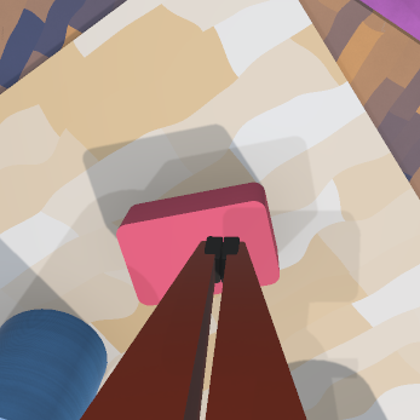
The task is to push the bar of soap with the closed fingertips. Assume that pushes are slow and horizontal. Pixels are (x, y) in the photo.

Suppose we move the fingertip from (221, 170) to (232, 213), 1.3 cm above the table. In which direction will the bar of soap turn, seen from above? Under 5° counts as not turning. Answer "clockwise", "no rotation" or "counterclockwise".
clockwise
